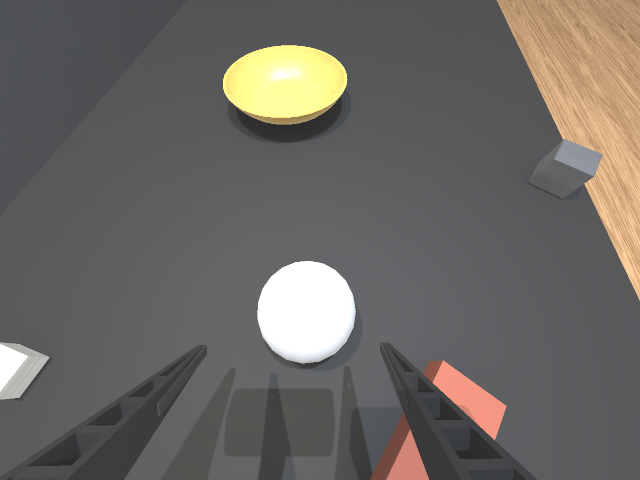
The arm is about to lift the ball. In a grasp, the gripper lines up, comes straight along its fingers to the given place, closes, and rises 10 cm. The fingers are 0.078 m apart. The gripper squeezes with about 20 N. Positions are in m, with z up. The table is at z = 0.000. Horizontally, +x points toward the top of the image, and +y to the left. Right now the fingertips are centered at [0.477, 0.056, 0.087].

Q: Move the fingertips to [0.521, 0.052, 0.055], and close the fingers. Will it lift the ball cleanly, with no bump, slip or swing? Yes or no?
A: No

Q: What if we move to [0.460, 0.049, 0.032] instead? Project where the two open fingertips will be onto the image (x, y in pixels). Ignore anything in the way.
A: [249, 386] and [375, 384]

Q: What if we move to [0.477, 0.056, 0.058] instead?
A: [228, 353] and [368, 351]

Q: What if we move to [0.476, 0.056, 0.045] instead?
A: [235, 357] and [365, 355]

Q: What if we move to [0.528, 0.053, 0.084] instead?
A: [233, 250] and [373, 248]

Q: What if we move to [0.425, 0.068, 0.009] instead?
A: [222, 448] and [345, 446]

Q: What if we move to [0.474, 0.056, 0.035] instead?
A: [239, 361] and [363, 359]

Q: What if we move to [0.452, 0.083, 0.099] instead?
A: [104, 422] and [321, 419]

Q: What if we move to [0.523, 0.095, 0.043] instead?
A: [191, 282] and [303, 281]
